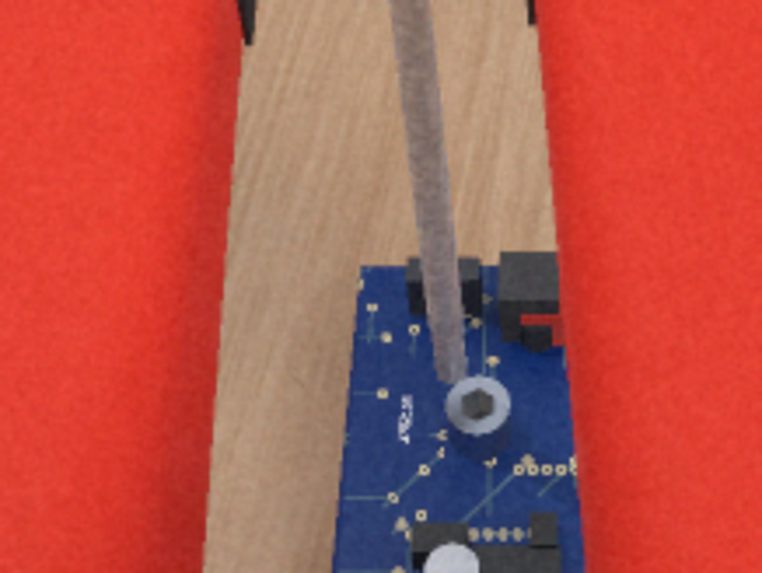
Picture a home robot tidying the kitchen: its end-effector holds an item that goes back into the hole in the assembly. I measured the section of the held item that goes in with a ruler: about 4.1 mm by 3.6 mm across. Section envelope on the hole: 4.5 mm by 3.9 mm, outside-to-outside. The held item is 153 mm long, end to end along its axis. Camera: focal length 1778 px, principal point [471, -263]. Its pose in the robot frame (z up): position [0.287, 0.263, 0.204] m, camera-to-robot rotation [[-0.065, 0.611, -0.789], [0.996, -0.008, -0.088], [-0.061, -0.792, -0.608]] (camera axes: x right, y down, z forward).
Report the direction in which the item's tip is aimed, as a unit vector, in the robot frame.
[0.00, 0.00, -1.00]

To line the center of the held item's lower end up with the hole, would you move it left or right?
Right

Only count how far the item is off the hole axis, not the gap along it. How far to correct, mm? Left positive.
-3 mm

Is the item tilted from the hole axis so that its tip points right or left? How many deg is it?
0°

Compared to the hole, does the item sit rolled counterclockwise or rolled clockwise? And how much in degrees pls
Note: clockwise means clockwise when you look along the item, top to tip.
Counterclockwise, 4°

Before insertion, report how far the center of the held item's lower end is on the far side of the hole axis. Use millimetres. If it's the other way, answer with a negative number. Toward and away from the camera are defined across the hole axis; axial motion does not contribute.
2

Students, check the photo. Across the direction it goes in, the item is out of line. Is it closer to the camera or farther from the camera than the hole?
Farther

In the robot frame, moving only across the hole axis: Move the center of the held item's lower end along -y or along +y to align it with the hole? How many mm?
+y, 3 mm

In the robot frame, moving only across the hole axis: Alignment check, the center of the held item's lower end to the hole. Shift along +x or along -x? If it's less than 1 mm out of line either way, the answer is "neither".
+x

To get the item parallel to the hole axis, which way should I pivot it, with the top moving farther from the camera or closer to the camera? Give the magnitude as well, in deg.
0°

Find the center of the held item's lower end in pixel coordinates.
[451, 371]

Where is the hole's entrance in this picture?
[477, 404]

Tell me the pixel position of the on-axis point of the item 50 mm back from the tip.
[419, 89]

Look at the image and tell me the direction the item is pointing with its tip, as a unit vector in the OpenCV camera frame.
[0.06, 0.79, 0.61]

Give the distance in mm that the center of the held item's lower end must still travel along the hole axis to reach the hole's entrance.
5 mm

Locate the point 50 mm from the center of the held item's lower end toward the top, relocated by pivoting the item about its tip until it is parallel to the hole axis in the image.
[418, 90]

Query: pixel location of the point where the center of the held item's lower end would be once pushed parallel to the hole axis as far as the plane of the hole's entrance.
[454, 393]
